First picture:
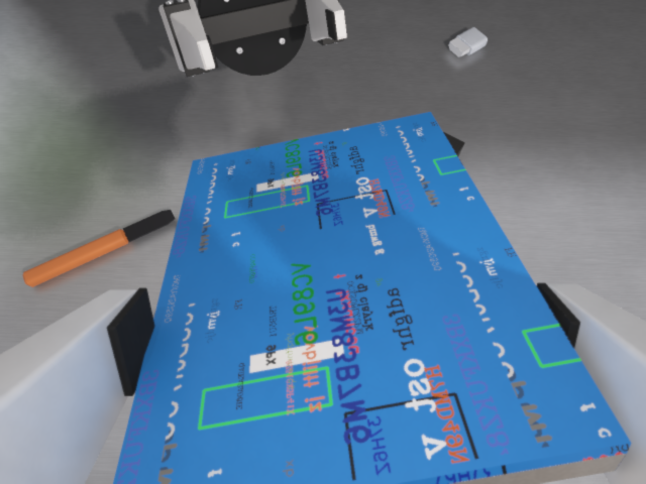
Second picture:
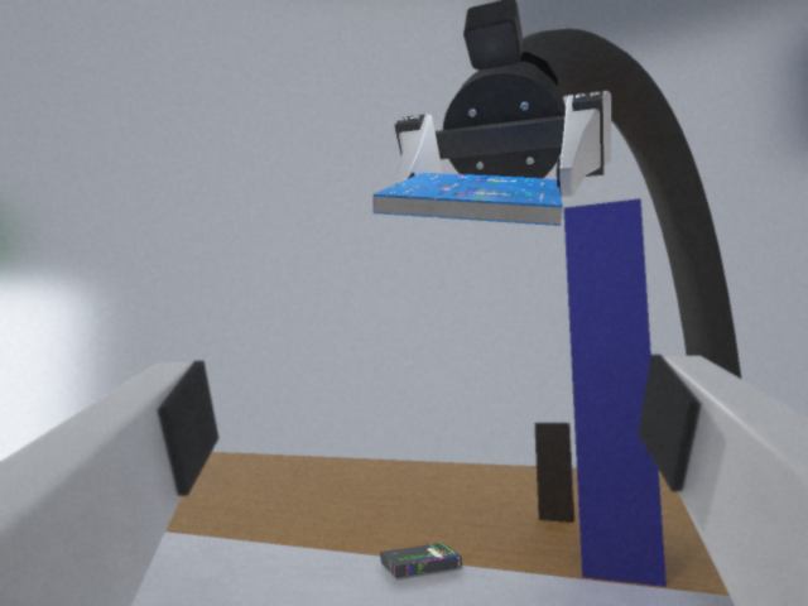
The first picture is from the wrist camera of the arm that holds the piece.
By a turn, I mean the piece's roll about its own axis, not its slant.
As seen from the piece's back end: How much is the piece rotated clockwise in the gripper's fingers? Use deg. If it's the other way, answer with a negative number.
-8

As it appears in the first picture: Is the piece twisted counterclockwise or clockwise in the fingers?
Counterclockwise

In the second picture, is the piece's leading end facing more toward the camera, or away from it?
Toward

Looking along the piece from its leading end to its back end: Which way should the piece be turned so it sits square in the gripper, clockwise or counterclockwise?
Counterclockwise
